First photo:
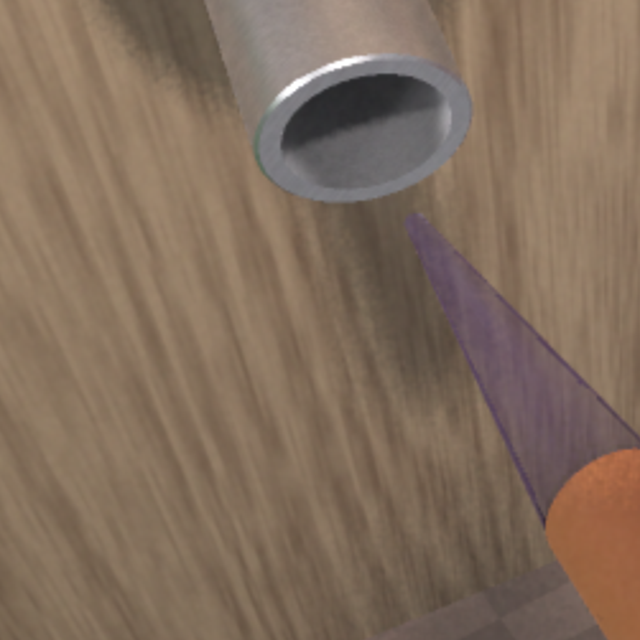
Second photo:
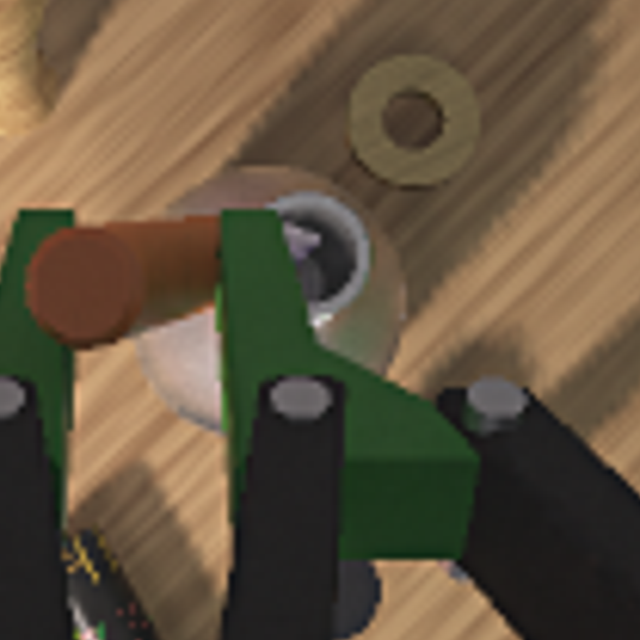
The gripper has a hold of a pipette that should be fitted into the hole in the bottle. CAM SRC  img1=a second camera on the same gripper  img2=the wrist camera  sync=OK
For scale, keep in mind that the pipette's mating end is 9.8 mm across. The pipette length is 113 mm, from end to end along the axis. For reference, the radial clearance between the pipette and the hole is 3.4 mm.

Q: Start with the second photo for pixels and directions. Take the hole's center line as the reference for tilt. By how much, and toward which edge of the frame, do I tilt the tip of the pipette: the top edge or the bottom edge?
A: 10° toward the bottom edge
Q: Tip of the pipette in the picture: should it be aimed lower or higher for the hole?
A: lower
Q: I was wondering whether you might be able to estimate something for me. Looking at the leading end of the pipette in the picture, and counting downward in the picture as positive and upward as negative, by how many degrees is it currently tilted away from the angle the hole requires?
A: -10°
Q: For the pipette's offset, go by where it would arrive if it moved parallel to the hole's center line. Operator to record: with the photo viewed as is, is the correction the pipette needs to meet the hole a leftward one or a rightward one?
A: Rightward
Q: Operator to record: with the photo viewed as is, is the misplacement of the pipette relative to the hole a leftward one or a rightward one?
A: Leftward
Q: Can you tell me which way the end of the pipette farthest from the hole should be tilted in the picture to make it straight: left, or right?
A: Right
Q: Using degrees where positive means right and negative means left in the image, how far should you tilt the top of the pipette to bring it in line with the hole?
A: 16°
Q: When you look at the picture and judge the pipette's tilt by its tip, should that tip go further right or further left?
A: The tip should go further left.
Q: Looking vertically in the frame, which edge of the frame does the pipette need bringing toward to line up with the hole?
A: The bottom edge
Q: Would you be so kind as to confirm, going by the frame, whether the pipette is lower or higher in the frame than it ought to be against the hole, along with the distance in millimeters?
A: Higher, 0.7 mm
